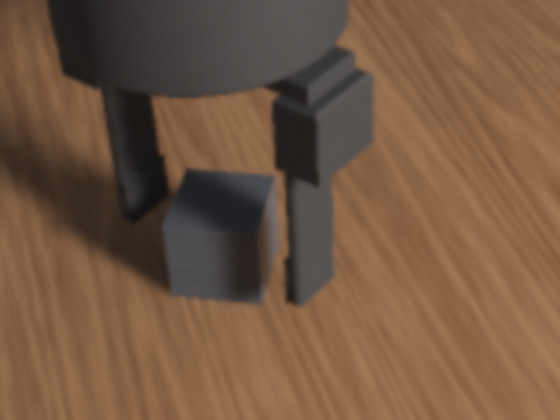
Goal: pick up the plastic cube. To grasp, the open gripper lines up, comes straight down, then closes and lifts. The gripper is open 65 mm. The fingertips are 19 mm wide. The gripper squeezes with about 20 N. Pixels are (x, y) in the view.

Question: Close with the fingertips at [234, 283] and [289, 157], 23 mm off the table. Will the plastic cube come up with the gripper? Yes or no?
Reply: Yes
